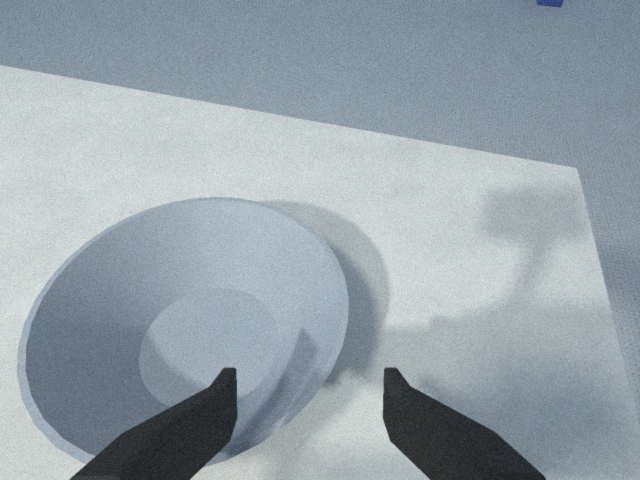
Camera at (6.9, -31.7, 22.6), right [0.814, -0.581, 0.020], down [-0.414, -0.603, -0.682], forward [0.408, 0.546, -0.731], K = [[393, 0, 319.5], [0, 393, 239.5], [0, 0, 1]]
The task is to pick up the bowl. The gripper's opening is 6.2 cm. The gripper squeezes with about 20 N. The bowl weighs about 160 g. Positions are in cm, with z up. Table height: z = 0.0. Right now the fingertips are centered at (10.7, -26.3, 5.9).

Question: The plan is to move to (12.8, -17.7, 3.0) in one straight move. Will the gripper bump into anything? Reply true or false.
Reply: true

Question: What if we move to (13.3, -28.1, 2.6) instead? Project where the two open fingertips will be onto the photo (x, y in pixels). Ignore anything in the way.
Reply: (311, 419) and (437, 419)

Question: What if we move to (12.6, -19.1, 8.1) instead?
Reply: (199, 238) and (322, 239)

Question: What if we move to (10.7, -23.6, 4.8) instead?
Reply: (213, 357) and (342, 356)

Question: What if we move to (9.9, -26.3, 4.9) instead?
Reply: (224, 414) and (366, 413)

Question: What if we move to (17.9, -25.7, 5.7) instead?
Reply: (359, 305) and (480, 305)

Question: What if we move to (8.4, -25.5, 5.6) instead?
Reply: (179, 412) and (328, 411)

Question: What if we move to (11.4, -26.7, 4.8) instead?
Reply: (258, 402) and (397, 401)

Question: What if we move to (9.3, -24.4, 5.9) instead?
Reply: (188, 376) and (330, 375)
